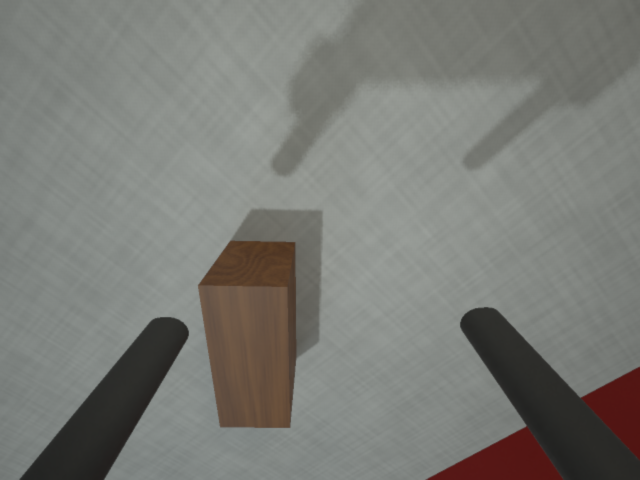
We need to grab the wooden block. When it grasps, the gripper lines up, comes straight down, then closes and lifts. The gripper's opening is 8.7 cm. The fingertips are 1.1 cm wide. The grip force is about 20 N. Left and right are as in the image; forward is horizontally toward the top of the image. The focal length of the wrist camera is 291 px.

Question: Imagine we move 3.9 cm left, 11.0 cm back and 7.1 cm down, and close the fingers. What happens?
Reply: A finger catches its edge, and pushes it aside.

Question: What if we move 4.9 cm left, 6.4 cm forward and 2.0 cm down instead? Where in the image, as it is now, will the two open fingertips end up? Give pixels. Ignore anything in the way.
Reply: (20, 114) and (305, 104)

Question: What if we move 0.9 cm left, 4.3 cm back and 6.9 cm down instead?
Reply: (234, 309) and (379, 304)

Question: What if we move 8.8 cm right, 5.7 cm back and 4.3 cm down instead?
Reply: (405, 360) and (567, 355)
